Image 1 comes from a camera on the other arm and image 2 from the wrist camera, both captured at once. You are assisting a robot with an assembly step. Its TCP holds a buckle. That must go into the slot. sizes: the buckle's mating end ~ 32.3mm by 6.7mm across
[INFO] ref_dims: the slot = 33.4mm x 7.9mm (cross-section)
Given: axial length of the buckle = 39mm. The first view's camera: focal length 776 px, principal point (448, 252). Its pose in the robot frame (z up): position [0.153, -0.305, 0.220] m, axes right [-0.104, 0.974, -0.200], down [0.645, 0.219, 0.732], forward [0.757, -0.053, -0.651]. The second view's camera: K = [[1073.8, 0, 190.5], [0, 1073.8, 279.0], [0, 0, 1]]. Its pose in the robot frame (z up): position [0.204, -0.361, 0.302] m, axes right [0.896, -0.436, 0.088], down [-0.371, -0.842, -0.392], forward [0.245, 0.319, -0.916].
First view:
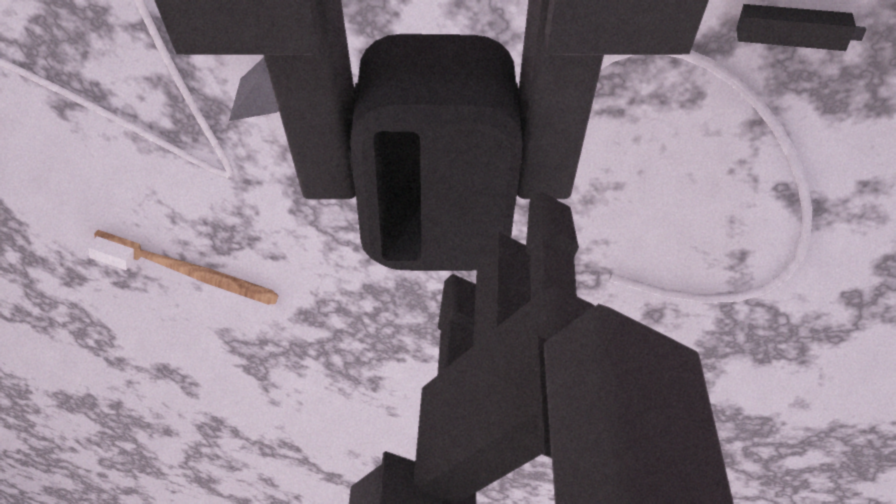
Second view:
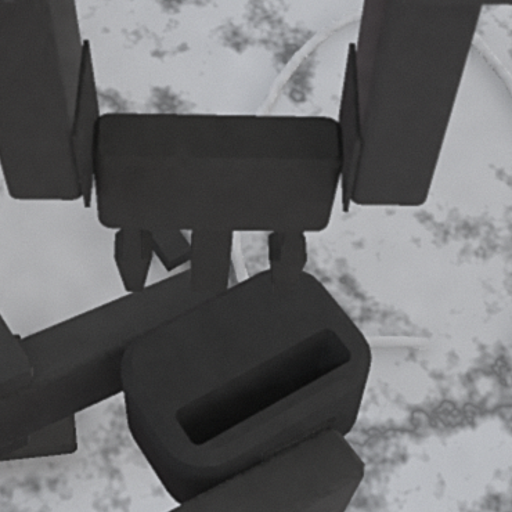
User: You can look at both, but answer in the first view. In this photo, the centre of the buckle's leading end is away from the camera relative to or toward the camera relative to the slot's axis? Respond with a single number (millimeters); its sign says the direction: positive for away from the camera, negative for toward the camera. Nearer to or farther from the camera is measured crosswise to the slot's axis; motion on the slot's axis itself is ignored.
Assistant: +0.3
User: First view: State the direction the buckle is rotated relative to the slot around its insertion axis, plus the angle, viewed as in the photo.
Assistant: clockwise, 32°
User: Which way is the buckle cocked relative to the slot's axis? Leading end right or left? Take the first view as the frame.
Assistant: Right
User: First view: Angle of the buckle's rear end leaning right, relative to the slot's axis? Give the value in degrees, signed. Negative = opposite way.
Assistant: -3
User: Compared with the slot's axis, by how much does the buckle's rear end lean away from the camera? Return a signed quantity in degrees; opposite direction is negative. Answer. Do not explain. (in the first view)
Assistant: 0
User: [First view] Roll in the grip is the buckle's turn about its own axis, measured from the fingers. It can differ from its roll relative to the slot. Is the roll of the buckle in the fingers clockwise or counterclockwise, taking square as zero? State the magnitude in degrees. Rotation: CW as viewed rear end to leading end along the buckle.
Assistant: Counterclockwise, 2°
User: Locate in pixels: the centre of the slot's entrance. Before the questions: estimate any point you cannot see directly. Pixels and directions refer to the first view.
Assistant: (399, 202)
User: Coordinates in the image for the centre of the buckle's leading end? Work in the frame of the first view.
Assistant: (503, 247)
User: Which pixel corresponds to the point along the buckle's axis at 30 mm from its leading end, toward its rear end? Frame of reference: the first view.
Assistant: (502, 399)
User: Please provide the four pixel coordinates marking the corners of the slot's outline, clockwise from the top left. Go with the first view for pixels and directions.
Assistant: (372, 131), (420, 131), (421, 261), (382, 260)
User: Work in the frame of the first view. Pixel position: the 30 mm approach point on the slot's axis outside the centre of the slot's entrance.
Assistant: (392, 338)
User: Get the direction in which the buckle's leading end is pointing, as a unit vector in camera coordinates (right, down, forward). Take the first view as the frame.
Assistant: [0.06, -0.76, 0.65]
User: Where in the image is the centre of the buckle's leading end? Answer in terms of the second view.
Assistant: (208, 276)
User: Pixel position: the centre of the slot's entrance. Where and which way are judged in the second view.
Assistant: (264, 384)
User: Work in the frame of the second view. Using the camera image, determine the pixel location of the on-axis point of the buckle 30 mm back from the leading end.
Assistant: (215, 174)
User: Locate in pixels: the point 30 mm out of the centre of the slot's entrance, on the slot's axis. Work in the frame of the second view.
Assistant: (274, 292)
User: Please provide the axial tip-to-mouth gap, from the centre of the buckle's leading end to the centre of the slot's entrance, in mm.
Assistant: 10.9 mm
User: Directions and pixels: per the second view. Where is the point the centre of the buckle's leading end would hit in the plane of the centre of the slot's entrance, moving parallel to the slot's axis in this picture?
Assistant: (208, 309)
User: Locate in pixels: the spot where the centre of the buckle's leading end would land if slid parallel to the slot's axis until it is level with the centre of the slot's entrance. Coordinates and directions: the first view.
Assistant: (500, 202)
